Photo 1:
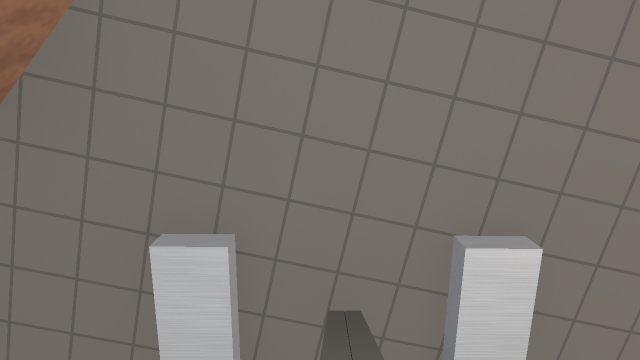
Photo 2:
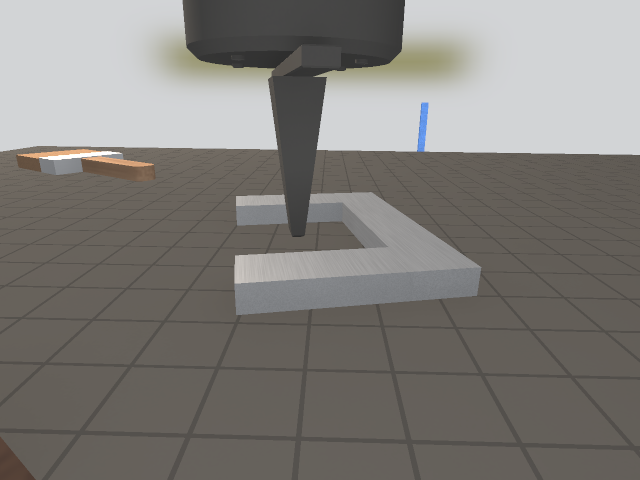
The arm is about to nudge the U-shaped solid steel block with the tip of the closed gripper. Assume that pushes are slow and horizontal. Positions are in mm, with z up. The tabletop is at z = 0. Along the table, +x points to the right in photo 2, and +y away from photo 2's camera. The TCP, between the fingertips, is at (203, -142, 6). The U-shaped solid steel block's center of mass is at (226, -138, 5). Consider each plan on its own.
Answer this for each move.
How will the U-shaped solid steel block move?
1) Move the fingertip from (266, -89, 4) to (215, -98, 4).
It slides, and turns counterclockwise by about 25° (seen from above).
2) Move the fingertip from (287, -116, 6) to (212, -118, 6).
It slides, and turns counterclockwise by about 25° (seen from above).
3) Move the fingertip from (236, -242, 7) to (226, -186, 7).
It slides along with almost no turn.
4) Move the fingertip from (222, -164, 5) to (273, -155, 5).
It slides, and turns counterclockwise by about 25° (seen from above).
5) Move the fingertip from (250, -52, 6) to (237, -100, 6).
It slides along with almost no turn.
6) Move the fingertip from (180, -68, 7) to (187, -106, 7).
It slides, and turns counterclockwise by about 10° (seen from above).
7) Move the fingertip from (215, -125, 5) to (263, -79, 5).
It slides, and turns clockwise by about 25° (seen from above).
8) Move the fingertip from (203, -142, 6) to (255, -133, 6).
It slides along with almost no turn.
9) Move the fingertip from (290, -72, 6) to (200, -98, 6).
It slides, and turns counterclockwise by about 30° (seen from above).
